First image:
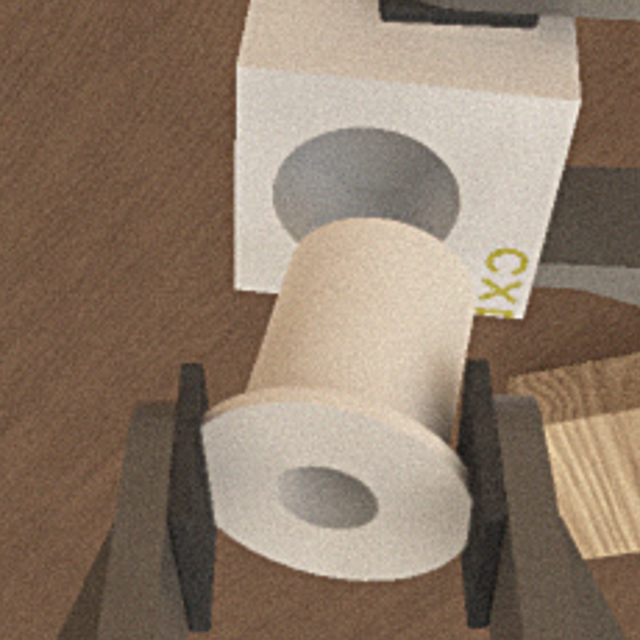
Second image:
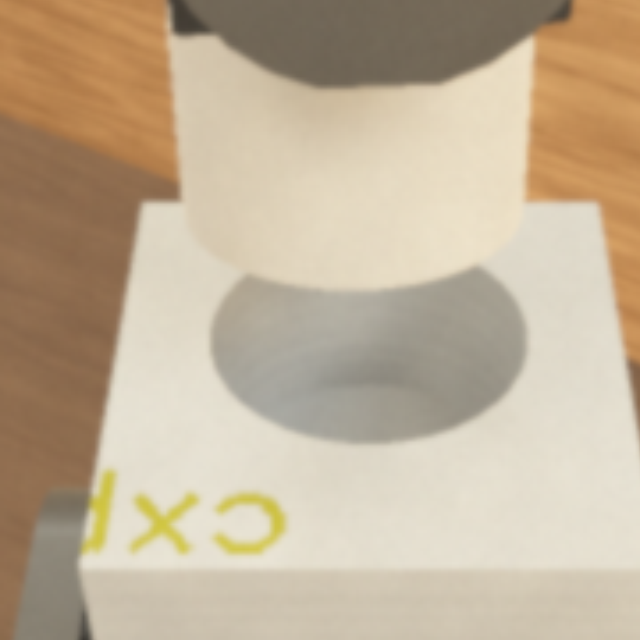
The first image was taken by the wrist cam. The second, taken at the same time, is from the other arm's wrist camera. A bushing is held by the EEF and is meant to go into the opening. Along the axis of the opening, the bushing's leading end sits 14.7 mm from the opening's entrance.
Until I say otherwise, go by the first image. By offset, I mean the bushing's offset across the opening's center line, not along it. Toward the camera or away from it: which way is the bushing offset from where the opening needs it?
Away
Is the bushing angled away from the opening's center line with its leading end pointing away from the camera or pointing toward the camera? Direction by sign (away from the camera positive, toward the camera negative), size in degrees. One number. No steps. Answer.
0
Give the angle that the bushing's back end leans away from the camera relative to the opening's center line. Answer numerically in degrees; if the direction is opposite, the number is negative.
0
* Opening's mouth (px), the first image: (365,201)
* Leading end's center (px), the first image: (380,289)
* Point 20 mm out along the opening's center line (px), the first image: (355,311)
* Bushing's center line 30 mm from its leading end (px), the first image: (331,479)
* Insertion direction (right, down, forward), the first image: [0.08, -0.75, 0.66]
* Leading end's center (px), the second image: (353,201)
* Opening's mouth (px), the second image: (368,333)
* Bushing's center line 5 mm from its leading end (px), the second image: (352,137)
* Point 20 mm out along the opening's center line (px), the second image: (368,115)
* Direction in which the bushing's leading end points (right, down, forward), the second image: [0.00, 0.80, 0.61]
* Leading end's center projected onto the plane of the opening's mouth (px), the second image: (354,357)
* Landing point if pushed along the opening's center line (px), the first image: (386,210)
